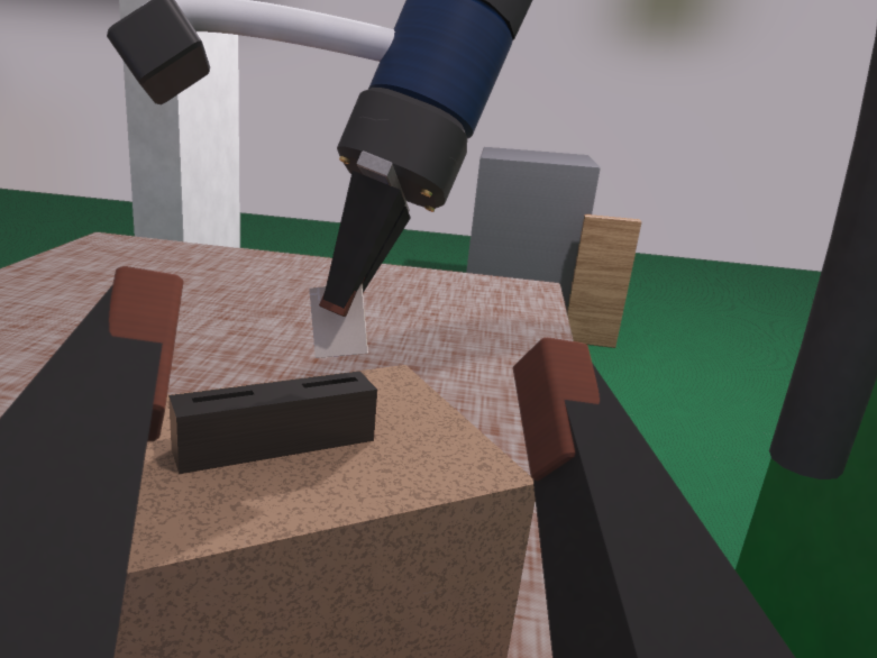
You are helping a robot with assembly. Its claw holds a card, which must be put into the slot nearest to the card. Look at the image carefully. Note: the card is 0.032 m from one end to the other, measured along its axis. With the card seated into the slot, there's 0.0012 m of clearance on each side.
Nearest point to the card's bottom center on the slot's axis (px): [331, 355]
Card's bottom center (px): [341, 355]
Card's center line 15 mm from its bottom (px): [338, 322]
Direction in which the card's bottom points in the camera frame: [0.09, 1.00, -0.03]
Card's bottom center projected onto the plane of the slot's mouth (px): [340, 382]
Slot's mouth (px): [330, 382]
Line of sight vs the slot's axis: 64°
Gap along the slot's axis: 14 mm

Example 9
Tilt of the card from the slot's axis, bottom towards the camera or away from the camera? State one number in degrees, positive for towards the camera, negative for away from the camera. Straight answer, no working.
23

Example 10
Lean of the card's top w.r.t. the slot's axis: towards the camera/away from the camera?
Away

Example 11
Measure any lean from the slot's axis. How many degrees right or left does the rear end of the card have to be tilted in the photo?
8° right.

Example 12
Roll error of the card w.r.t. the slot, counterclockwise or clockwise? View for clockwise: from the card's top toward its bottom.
Clockwise

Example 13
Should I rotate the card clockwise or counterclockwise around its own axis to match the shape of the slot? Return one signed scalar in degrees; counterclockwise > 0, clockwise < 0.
31
